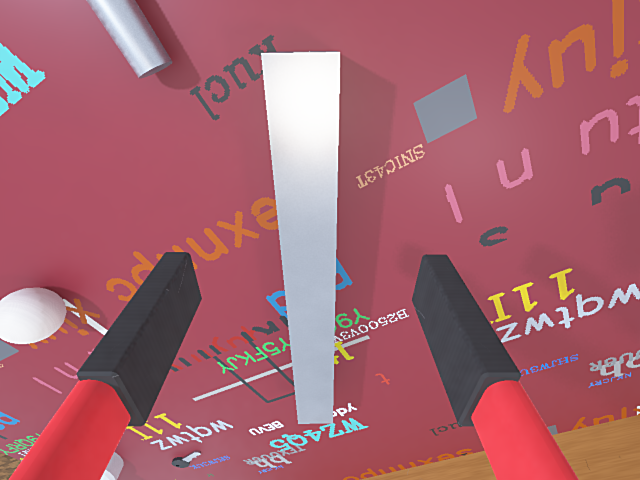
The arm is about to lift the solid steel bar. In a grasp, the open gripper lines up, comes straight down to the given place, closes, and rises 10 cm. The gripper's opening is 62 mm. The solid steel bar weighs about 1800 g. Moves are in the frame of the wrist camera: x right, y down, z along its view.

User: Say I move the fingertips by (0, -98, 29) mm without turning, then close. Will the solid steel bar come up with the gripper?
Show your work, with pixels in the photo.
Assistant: Open fingertips: (228, 7) and (392, 10)
Their height above the table: 17 mm
Way in: clear.
Between the pads: nothing. They close 6 mm to the side of it.
Answer: No
